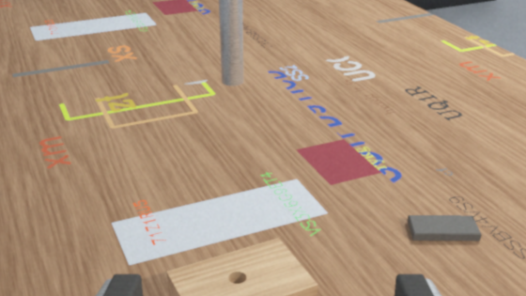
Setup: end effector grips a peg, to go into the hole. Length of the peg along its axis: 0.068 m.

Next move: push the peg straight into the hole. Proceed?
Yes. It's lined up and straight, so slide it straight in.
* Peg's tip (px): (232, 81)
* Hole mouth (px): (237, 277)
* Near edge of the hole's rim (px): (237, 283)
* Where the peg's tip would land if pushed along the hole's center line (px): (237, 277)
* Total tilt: 0 degrees
